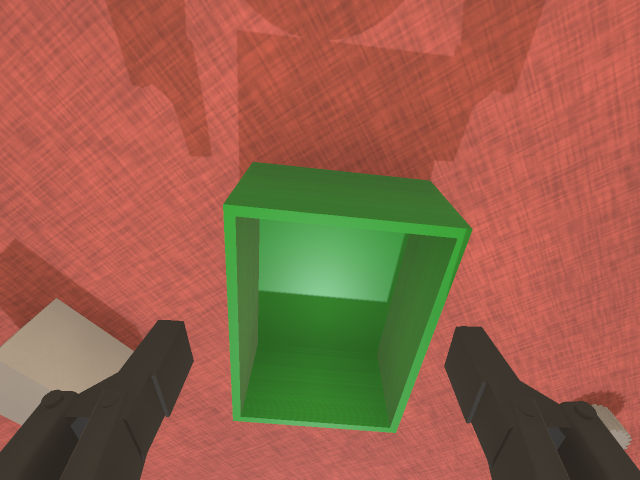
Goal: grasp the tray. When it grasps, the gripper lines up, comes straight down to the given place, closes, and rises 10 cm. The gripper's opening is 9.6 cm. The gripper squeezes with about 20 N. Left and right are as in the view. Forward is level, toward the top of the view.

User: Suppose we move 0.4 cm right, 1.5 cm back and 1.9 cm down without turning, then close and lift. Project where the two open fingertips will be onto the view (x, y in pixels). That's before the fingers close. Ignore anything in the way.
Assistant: (221, 332) and (438, 337)

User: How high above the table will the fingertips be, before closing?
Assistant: 4.5 cm

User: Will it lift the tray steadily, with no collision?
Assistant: Yes.
